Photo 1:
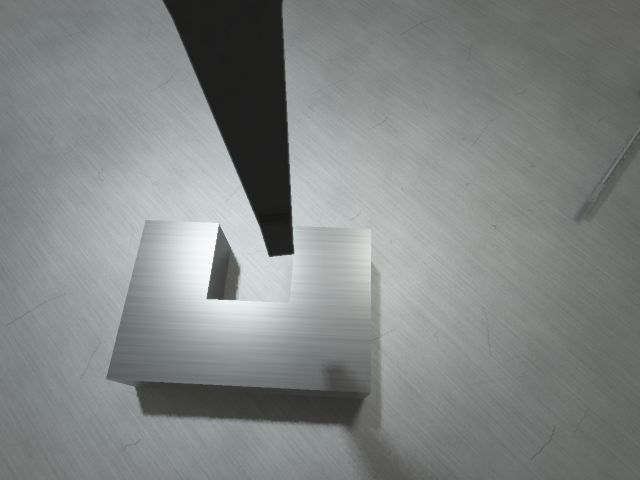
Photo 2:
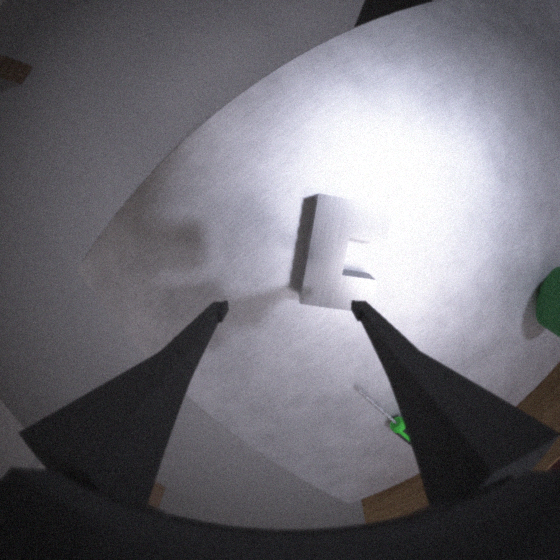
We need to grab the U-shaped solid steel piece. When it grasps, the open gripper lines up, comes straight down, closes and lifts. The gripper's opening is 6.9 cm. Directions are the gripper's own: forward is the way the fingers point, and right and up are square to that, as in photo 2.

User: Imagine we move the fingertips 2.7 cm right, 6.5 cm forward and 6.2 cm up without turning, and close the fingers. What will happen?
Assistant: It slips out as the fingers close.
